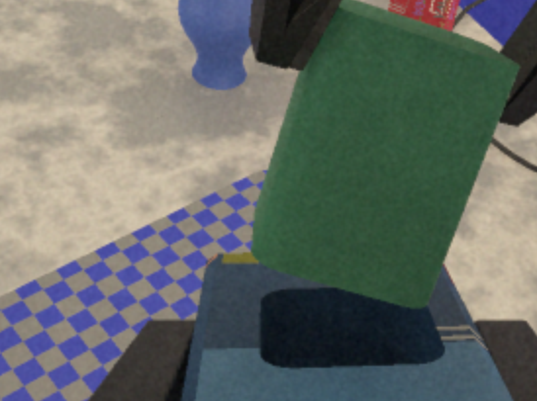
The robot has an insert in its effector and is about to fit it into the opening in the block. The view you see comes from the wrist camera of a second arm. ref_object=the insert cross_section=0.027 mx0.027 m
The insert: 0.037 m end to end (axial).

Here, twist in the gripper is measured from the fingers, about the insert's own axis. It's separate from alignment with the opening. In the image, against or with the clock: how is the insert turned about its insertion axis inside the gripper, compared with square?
with the clock

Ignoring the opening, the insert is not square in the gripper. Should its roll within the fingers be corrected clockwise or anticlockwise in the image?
Anticlockwise

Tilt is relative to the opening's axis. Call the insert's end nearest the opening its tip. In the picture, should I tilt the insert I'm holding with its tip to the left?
No

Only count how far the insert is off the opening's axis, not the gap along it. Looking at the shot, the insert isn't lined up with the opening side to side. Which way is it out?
Left

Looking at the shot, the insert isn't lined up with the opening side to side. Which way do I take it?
Right
